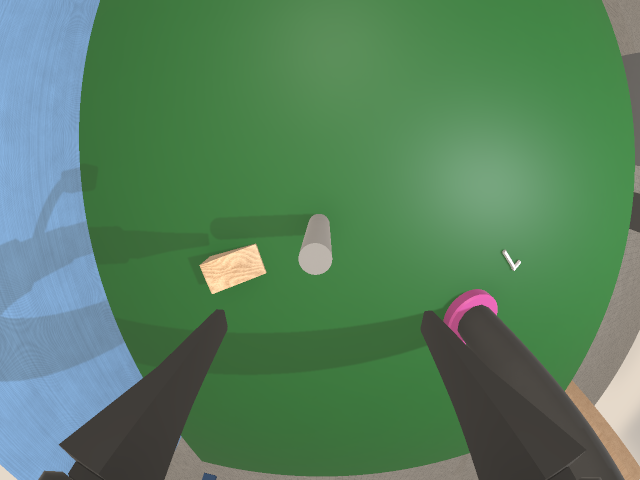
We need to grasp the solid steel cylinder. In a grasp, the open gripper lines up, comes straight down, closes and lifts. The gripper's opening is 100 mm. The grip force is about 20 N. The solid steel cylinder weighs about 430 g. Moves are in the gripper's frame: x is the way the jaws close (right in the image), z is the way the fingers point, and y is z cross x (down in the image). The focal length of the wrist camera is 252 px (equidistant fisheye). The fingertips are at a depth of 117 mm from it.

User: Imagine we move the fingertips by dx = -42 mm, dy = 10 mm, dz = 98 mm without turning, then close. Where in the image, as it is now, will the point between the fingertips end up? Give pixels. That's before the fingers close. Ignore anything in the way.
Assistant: [275, 265]

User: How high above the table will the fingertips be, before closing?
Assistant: 88 mm

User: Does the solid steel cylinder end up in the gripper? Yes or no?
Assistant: No

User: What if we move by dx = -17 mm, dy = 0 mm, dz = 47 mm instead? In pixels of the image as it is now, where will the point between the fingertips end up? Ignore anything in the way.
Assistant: [297, 281]

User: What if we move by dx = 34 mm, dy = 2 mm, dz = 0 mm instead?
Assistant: [391, 325]

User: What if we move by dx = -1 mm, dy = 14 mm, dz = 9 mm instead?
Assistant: [322, 334]

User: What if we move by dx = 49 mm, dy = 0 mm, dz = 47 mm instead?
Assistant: [398, 281]
